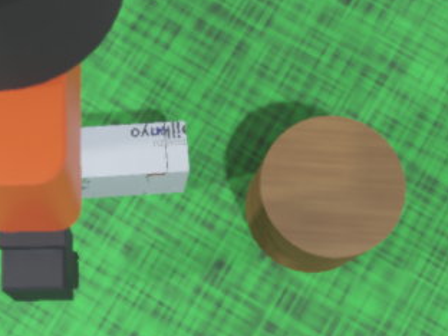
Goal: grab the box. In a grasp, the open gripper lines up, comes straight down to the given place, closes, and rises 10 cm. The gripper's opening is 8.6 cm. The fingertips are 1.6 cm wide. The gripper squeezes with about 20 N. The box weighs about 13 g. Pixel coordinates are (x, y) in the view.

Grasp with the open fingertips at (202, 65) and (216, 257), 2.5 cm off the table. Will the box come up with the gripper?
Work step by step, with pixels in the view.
Way in: clear.
Between the pads: nothing. They close 0.3 cm to the side of it.
Answer: No.
